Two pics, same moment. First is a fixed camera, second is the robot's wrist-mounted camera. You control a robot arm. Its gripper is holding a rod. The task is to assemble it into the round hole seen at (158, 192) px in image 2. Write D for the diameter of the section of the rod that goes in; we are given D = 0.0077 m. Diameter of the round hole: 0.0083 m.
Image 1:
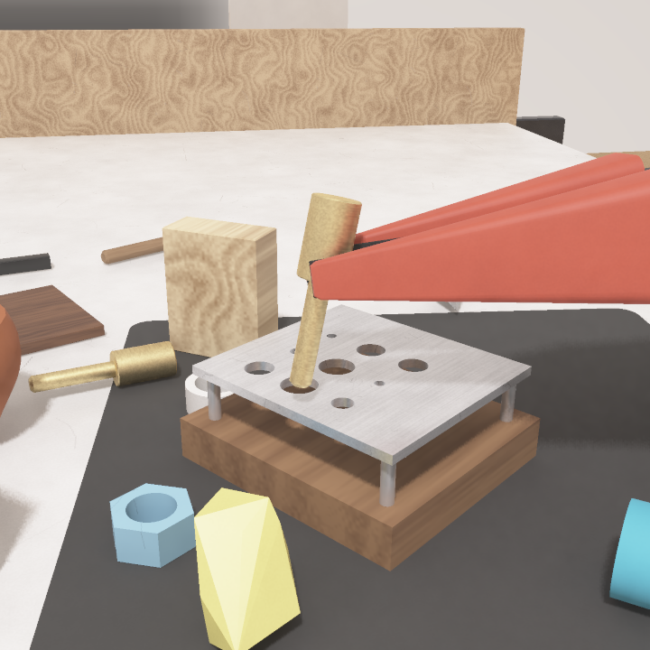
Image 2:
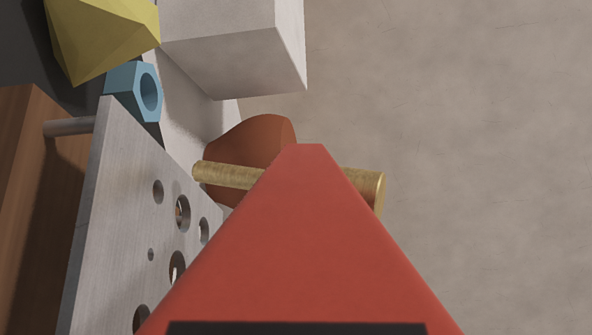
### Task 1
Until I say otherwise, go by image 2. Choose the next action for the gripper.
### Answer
Swing the rod's rear end 12.3° up in the image and 7.7° away from the camera, pivoting on its tip. Shift the rod 6.2 mm down in the image and 13.6 mm toward the camera. Then guide it straight in.
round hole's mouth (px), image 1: [342, 403]
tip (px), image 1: [299, 385]
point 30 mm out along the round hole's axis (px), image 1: [344, 323]
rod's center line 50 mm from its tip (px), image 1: [328, 242]
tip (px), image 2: [195, 170]
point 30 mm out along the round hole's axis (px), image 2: [247, 185]
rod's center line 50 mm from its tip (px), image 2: [334, 191]
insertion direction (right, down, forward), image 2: [-0.98, 0.08, 0.18]
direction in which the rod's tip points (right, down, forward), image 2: [-0.94, -0.13, 0.31]
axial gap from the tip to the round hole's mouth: 7.8 mm
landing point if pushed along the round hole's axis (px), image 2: [174, 172]
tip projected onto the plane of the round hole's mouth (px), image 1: [299, 405]
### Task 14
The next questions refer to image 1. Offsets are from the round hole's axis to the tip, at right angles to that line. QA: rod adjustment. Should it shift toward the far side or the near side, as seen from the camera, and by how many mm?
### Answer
Far side, 2.1 mm
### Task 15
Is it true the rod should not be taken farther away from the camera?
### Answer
No
